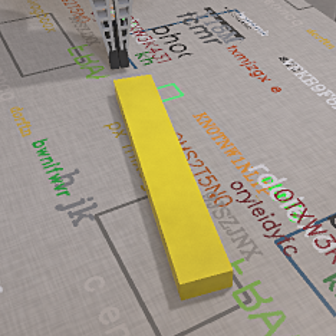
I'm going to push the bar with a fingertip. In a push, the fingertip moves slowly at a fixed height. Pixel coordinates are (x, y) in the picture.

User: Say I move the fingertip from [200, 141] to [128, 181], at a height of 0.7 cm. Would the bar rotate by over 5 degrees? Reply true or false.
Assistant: true
